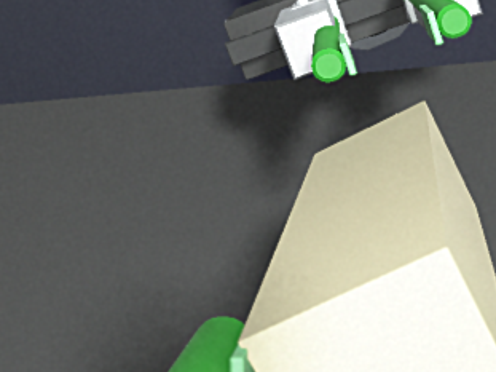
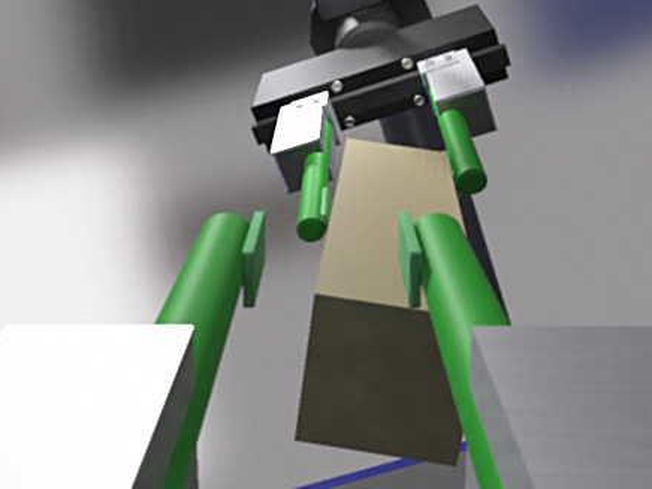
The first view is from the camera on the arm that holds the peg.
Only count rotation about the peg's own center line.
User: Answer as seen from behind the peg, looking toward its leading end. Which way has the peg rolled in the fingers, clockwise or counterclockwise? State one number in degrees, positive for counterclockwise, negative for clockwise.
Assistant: +26.3
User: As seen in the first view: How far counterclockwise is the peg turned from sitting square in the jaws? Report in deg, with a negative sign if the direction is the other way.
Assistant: +26.3
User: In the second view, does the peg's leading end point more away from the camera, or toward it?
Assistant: toward
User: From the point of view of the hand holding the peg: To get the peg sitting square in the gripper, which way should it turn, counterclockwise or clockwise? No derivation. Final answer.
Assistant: clockwise
